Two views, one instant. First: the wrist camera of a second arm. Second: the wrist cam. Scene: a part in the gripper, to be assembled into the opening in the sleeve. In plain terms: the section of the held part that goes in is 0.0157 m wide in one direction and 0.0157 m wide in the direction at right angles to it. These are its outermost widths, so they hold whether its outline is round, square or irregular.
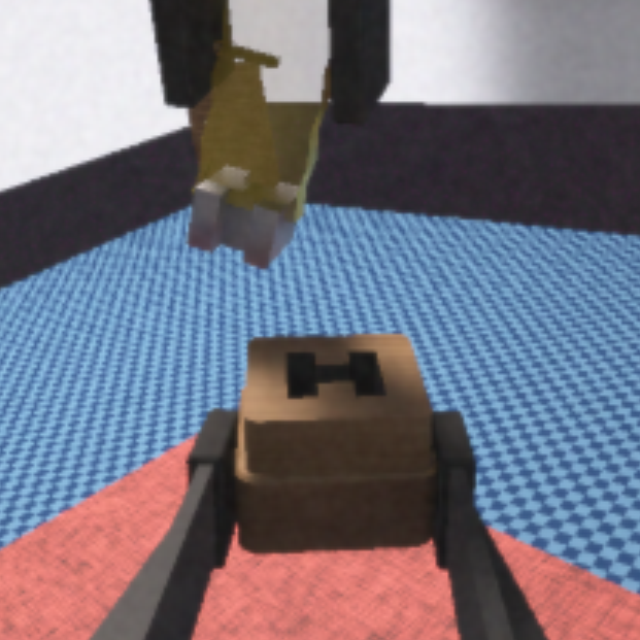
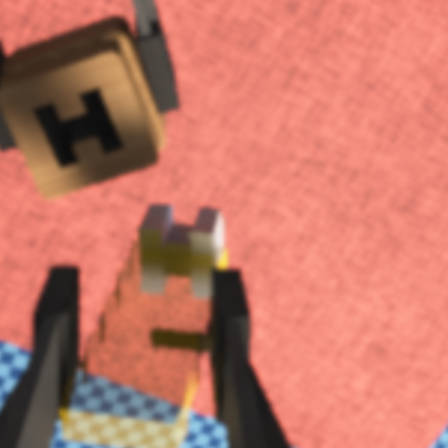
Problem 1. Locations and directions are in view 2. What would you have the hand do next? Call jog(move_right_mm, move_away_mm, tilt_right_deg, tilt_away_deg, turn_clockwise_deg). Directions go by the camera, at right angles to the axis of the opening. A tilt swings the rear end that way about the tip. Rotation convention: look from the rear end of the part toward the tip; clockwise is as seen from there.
jog(-25.4, -17.2, 12, -1, -18)
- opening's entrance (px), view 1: (334, 373)
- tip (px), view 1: (240, 244)
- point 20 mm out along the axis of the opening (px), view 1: (335, 262)
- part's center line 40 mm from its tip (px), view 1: (282, 34)
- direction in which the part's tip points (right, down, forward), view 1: [-0.23, 0.89, 0.38]
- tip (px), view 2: (186, 235)
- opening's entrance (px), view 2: (79, 128)
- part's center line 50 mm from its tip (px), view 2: (130, 394)
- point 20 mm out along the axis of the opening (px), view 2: (70, 169)
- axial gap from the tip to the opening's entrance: 13.7 mm
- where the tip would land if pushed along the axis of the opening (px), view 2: (185, 203)
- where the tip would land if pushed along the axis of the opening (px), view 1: (242, 310)
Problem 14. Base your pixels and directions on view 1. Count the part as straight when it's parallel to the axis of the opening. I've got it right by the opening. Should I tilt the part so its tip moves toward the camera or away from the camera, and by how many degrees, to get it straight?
Tip toward the camera, 4°
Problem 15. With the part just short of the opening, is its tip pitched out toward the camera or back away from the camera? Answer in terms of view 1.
Back away from the camera
